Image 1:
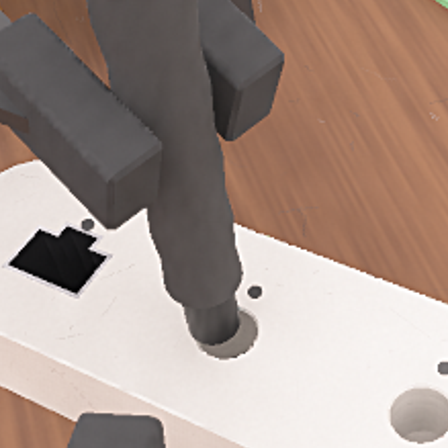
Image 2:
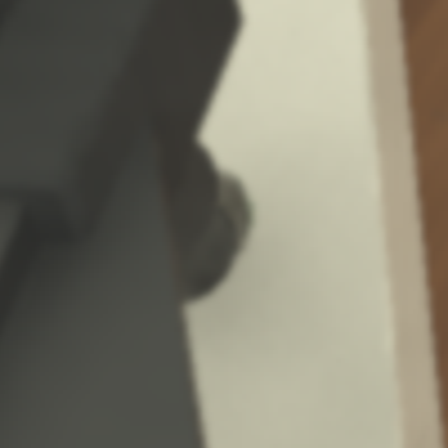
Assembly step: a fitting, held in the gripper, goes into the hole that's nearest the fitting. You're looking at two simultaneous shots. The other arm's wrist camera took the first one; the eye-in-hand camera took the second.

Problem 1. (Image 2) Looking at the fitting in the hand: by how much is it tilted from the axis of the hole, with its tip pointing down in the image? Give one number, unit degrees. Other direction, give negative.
5
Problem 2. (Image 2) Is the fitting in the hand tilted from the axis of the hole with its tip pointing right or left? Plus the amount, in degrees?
0°
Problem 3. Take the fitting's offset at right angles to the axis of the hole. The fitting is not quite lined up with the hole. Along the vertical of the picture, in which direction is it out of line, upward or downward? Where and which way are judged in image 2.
Downward
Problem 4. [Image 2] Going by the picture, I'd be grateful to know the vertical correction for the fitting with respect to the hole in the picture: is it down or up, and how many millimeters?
Up, 2.1 mm
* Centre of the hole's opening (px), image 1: (227, 332)
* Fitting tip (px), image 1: (214, 323)
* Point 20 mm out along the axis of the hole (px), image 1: (200, 236)
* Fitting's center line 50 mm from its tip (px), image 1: (152, 48)
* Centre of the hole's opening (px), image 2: (192, 225)
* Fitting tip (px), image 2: (189, 255)
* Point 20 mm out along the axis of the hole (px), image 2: (101, 147)
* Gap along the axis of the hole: 0.4 mm
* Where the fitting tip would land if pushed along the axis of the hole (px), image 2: (190, 256)
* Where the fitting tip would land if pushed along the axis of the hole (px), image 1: (214, 325)
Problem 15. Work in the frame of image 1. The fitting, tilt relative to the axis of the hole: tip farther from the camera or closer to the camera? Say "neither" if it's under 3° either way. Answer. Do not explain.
Farther
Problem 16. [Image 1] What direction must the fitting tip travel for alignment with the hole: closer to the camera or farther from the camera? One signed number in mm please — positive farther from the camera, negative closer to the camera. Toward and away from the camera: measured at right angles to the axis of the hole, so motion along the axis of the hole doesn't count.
-1.6
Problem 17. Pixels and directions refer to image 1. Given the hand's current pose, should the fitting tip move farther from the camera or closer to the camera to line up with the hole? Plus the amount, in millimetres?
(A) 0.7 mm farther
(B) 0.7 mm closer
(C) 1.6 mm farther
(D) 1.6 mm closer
D
